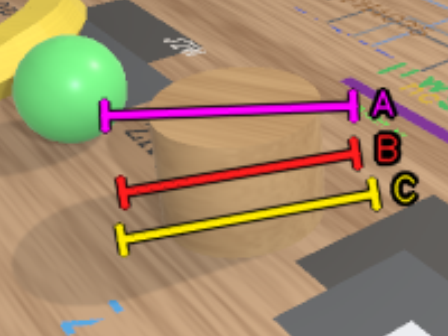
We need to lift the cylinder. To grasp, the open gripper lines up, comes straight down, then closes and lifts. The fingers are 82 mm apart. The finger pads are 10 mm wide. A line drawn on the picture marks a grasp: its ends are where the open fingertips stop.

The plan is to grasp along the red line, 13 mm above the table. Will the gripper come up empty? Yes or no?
No
